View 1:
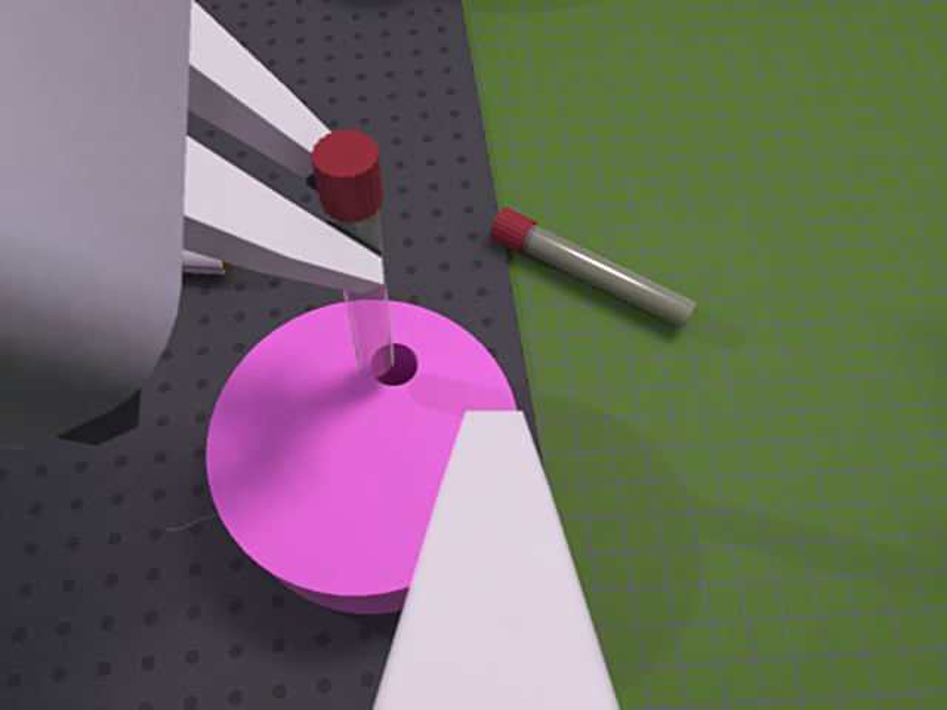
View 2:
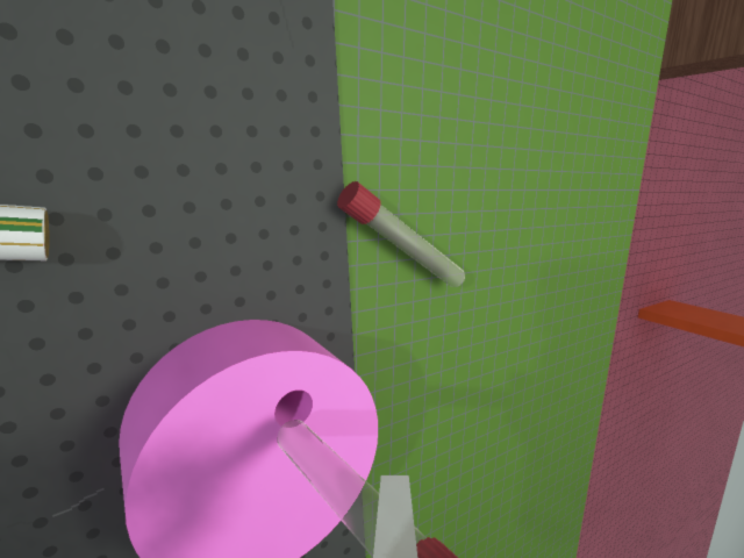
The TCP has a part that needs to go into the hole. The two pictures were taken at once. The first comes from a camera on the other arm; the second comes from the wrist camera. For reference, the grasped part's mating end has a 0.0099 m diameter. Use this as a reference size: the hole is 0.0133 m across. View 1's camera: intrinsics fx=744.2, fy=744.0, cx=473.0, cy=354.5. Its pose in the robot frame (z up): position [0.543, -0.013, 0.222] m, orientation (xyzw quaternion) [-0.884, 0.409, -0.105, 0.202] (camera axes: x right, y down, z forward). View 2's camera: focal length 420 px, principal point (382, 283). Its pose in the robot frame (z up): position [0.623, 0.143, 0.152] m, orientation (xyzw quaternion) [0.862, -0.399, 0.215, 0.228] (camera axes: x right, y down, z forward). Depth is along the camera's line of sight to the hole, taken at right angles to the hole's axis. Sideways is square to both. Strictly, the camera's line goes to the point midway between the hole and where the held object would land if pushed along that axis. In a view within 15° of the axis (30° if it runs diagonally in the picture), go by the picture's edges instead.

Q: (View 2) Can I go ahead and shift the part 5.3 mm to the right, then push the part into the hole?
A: Not yet. Swing the part's back end 4° to the left and 4° away from the viewer, pivoting on its tip. Then make that move, and slide it straight in.

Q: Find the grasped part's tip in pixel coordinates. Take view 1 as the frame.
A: (375, 361)

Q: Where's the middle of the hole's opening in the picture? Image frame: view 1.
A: (394, 364)

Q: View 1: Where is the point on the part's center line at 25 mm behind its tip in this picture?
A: (367, 307)

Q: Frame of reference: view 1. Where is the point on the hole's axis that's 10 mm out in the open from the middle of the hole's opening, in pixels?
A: (391, 348)

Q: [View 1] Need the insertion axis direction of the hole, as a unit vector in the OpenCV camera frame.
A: [-0.02, 0.44, 0.90]

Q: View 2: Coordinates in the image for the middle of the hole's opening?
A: (294, 408)

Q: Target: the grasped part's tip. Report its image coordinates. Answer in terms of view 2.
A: (291, 434)

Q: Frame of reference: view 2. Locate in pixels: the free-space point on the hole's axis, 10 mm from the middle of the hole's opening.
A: (306, 423)

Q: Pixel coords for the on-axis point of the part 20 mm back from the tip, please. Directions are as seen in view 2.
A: (320, 464)

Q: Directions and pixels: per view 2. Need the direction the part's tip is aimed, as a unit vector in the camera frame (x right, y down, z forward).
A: [-0.57, -0.13, 0.81]

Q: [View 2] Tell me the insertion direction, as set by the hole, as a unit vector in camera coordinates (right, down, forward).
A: [-0.55, -0.22, 0.80]

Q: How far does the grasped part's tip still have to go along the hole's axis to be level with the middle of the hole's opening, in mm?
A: 8.3 mm

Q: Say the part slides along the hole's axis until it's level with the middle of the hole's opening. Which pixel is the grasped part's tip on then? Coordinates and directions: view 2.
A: (281, 421)

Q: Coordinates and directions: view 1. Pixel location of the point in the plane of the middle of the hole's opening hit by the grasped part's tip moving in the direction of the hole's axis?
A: (378, 374)
